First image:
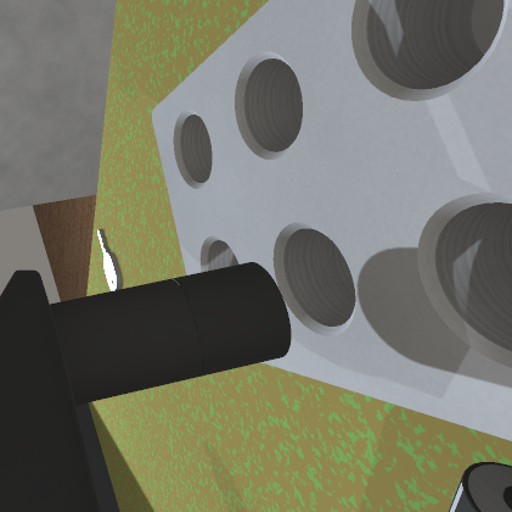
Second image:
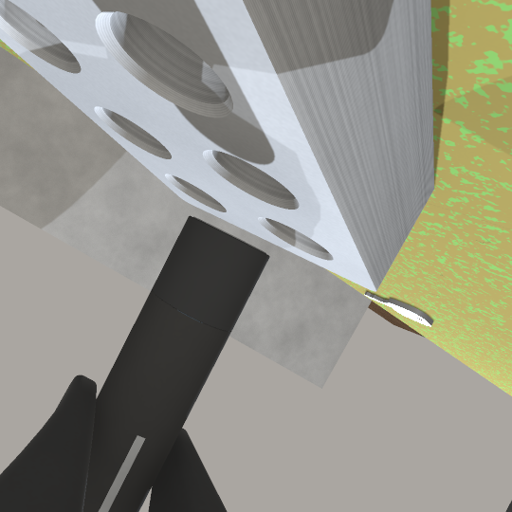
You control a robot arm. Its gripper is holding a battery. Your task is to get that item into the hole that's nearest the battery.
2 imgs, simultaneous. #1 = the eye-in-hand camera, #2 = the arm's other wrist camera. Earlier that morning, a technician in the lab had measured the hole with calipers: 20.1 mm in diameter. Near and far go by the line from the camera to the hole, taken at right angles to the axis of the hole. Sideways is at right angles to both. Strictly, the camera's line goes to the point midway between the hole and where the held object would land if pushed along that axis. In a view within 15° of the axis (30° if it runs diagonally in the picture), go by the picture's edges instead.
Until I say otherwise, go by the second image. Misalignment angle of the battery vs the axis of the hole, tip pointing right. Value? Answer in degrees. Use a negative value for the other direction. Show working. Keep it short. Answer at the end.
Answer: Tip at [229, 234]
50 mm back along its center line: [119, 451]
If it were straight, that would be at [100, 453]
The difference has a component of 16.2 px right
At about 5.01 px/mm, that's 16.2 / 5.01 = 3.2 mm
Its tail end leans asin(3.2 / 50) = 4° that way, so its tip points left
=> -4

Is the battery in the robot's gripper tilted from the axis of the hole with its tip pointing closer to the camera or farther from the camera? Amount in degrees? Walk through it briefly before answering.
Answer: Tip at [229, 234]
50 mm back along its center line: [119, 451]
If it were straight, that would be at [100, 453]
The difference has a component of 10.3 px farther from the camera
At about 2.07 px/mm, that's 10.3 / 2.07 = 5.0 mm
Its tail end leans asin(5.0 / 50) = 6° that way, so its tip points closer to the camera
=> 6° closer

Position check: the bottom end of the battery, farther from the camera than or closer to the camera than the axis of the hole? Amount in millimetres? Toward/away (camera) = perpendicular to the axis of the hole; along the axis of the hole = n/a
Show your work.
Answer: The second image: tip at [229, 234], hole at [249, 180]
The first image: tip at [265, 308], hole at [309, 278]
Let g be the gap along the axis, d the offset away from the second image's camera, and s the offset to the right in the second image
s ≈ 2.1 mm
In the second image it looks 11.3 mm out along the axis: 0.97 g + 0.24 d = 11.3
In the first image it looks 3.6 mm across the axis (down is positive): -0.63 d + 0.78 s = 3.6
Solving: g = 12.4 mm, d = -3.1 mm
=> 3.1 mm closer

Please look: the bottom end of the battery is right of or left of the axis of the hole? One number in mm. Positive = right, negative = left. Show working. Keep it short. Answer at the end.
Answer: Tip at [229, 234], hole at [249, 180]
Gap along the axis ≈ 12.4 mm
Pushed straight in, it lands at [260, 182]
Its miss has a component of 10.3 px right
Scale that way ≈ 4.83 px/mm
Offset = 10.3 / 4.83 = 2.1 mm
=> 2.1
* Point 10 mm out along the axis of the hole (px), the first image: [267, 288]
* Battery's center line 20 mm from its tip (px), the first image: [166, 330]
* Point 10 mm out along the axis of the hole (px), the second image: [225, 221]
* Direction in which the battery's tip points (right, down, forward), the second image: [0.45, -0.89, -0.03]
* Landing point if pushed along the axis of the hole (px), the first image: [319, 295]

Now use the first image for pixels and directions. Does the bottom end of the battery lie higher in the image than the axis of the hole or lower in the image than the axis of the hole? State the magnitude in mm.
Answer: 3.6 mm lower

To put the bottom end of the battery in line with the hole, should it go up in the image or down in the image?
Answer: Up

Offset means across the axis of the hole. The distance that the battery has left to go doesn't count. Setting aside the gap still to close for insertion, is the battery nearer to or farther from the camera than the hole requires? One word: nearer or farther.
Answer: nearer

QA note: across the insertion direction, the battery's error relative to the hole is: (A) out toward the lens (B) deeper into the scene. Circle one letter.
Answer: A
